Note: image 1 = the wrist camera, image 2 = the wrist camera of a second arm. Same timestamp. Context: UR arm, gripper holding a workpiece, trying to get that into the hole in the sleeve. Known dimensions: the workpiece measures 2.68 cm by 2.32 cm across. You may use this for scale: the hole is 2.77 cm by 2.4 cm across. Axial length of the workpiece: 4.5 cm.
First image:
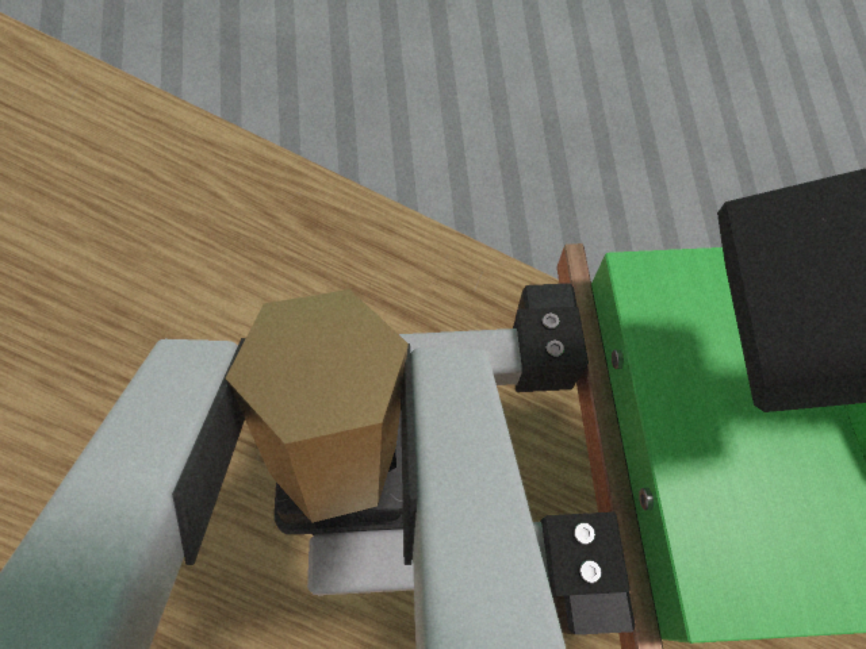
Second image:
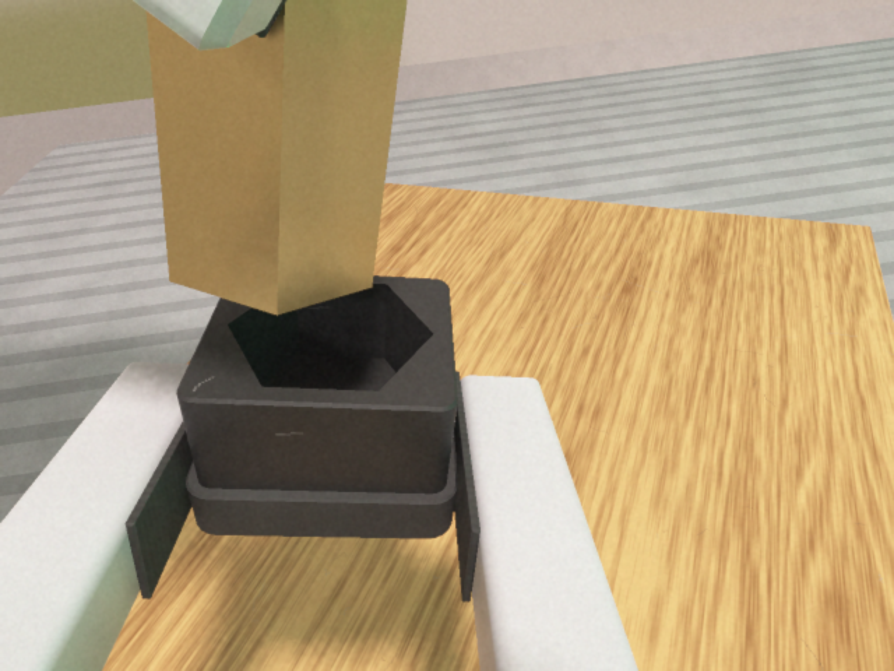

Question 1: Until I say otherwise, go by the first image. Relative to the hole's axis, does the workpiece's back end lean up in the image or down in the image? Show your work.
Tip at (334, 460)
30 mm back along its center line: (326, 402)
If it were straight, that would be at (336, 417)
The difference has a component of 15.0 px up in the image
At about 5.72 px/mm, that's 15.0 / 5.72 = 2.6 mm
Its back end leans asin(2.6 / 30) = 5° that way, so its tip points down in the image
Answer: up

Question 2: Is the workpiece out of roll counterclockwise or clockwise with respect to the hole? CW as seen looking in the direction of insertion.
clockwise

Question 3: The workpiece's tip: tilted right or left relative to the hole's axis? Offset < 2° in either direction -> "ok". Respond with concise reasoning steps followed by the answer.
Tip at (334, 460)
30 mm back along its center line: (326, 402)
If it were straight, that would be at (336, 417)
The difference has a component of 11.7 px left
At about 6.03 px/mm, that's 11.7 / 6.03 = 1.9 mm
Its back end leans asin(1.9 / 30) = 4° that way, so its tip points right
Answer: right

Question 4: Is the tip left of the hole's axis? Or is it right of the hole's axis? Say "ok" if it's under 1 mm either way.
left

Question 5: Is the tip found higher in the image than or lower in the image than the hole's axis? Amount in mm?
lower, 7.4 mm

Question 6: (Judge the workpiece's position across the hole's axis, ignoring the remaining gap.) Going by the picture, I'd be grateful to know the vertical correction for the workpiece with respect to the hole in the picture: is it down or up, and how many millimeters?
Up, 7.4 mm

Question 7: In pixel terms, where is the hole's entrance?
(344, 438)

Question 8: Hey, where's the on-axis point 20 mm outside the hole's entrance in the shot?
(346, 411)

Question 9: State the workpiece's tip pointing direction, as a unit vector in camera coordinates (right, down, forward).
[-0.09, 0.52, 0.85]

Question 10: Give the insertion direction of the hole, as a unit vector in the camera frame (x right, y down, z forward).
[-0.16, 0.44, 0.88]

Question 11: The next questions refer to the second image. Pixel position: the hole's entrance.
(332, 329)

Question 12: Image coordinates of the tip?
(274, 258)

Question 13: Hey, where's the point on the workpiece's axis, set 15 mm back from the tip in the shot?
(276, 141)

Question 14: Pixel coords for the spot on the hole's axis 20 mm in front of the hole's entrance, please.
(327, 190)

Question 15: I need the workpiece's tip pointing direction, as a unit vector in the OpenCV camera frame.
[-0.17, 0.82, 0.54]

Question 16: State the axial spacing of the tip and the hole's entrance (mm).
9.3 mm

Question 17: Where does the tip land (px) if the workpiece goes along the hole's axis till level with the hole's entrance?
(280, 317)

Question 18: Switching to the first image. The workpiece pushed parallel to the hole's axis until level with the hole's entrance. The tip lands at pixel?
(334, 470)

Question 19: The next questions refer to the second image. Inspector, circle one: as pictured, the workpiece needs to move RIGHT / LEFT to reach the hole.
Right

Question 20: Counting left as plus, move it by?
-6.8 mm
